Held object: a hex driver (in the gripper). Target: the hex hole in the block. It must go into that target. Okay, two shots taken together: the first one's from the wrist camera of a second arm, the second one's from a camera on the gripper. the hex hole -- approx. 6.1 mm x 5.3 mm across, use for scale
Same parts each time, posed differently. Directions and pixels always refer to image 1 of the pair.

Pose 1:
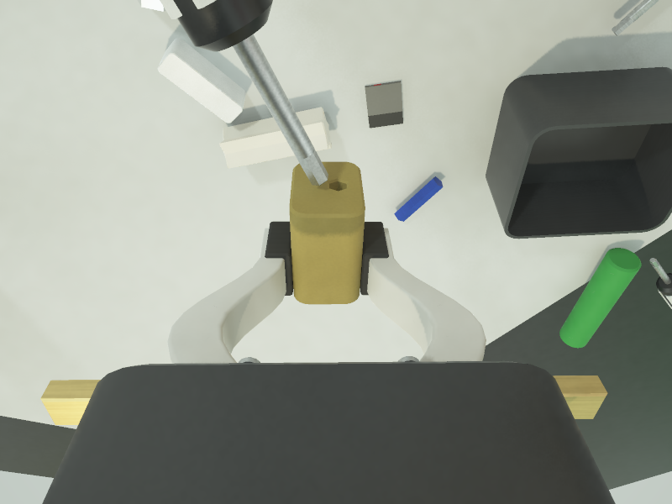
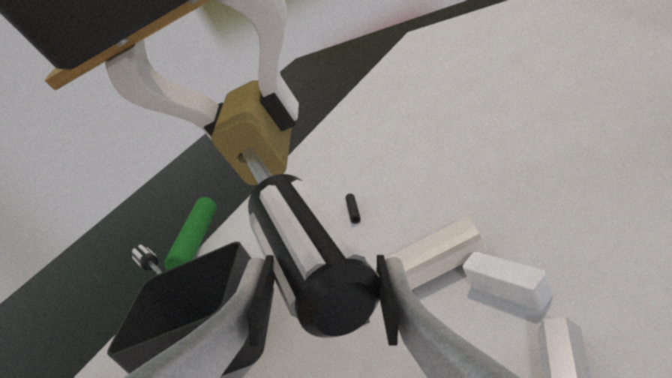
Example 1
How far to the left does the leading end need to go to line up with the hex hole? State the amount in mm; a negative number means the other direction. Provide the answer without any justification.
-5.1
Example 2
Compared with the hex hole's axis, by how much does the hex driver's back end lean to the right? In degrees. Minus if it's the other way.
-25

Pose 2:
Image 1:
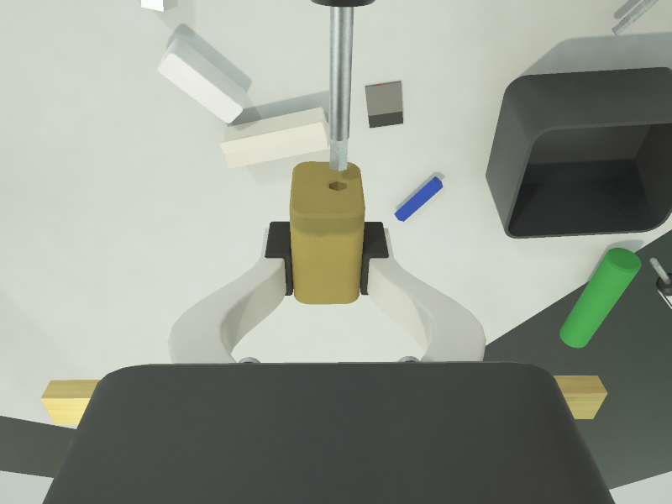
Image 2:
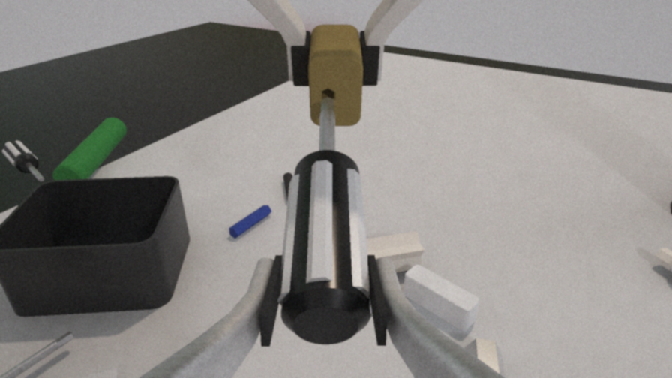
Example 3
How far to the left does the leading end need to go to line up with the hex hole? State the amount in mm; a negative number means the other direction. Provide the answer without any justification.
0.0
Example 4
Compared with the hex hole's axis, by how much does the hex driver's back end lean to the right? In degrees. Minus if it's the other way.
0

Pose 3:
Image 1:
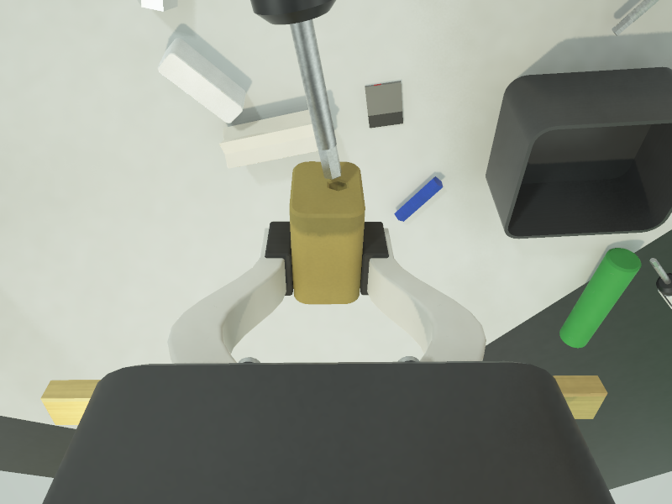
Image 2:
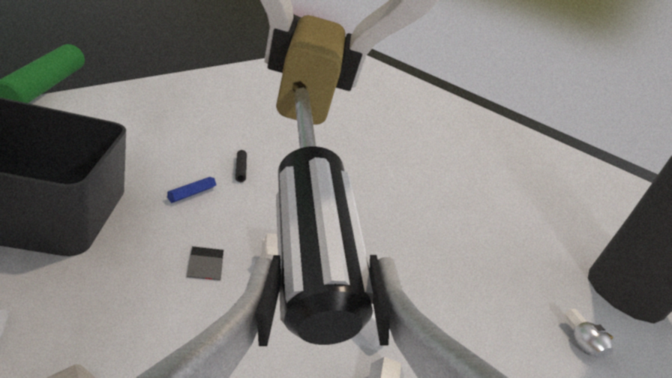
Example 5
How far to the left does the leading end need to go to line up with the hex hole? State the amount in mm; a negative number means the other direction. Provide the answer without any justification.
-1.5
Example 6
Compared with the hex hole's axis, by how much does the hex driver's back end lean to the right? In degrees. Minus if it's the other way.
-11

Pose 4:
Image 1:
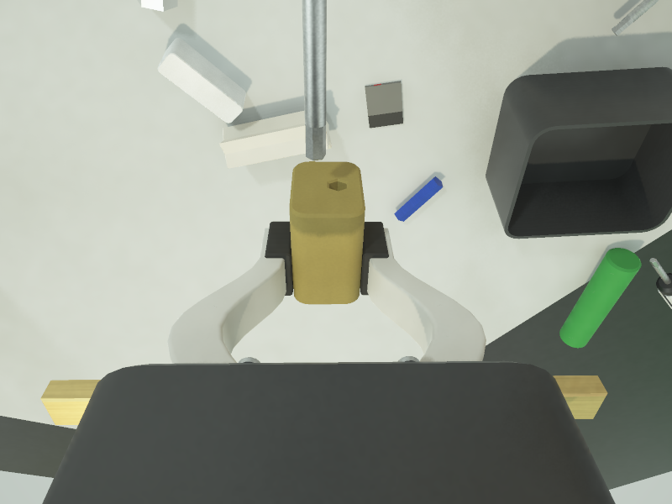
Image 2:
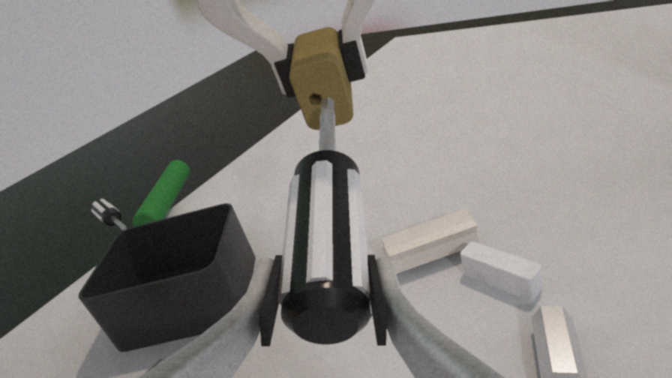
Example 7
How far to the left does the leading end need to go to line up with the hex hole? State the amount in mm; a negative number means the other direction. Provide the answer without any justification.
-6.5
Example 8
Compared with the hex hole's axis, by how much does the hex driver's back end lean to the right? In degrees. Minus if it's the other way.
0

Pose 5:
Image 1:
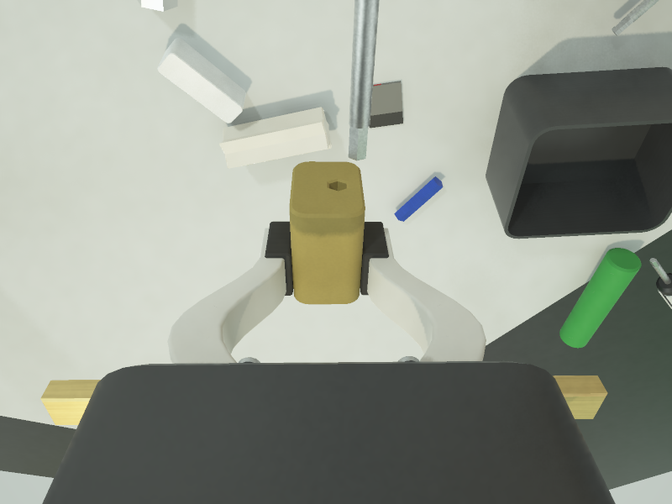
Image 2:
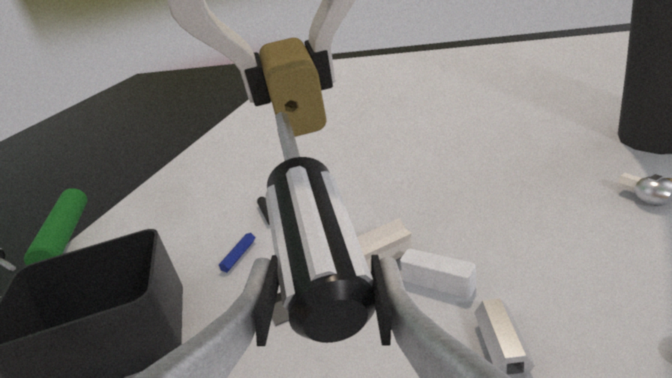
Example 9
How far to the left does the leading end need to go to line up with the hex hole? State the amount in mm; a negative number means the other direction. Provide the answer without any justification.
5.4
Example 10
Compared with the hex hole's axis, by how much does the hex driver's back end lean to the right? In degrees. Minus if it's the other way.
1

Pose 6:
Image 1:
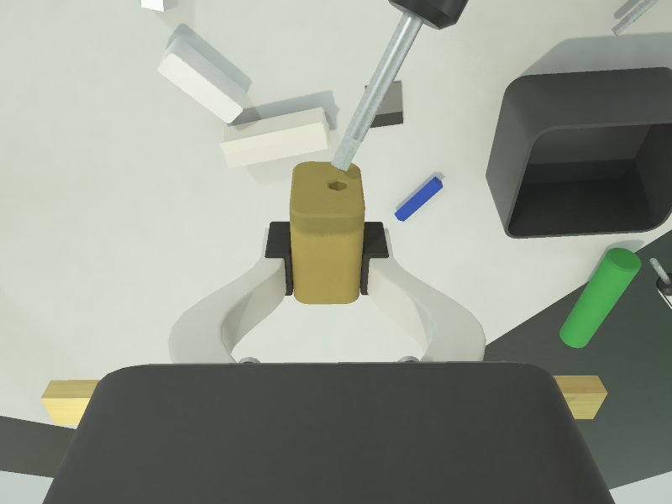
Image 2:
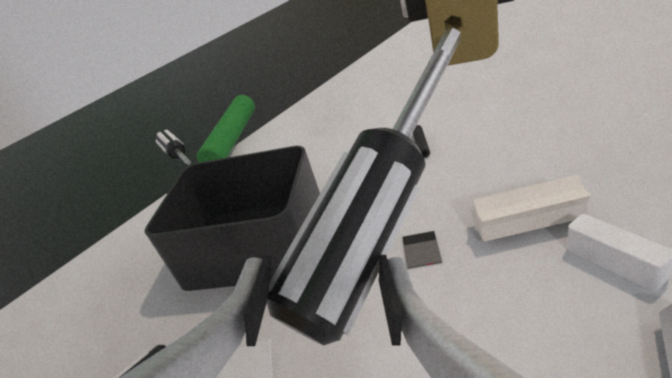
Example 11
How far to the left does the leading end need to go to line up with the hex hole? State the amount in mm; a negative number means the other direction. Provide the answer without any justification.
0.0
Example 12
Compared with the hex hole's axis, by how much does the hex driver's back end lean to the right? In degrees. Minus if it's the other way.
25
